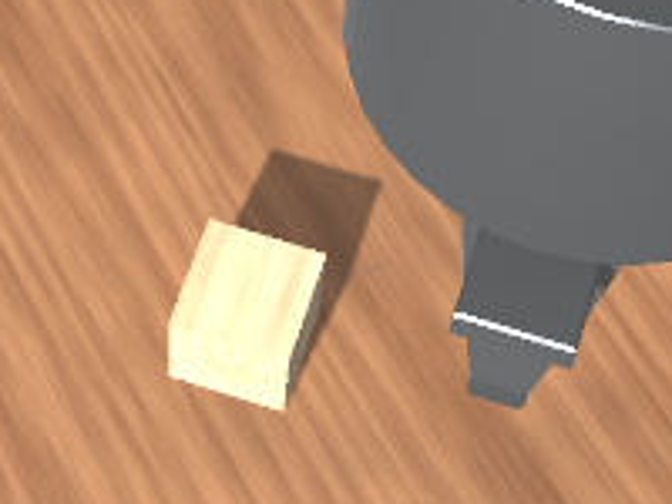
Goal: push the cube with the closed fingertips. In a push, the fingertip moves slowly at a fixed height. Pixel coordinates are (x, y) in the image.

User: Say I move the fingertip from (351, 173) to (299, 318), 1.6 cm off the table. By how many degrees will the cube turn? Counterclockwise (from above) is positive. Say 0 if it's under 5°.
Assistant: -51
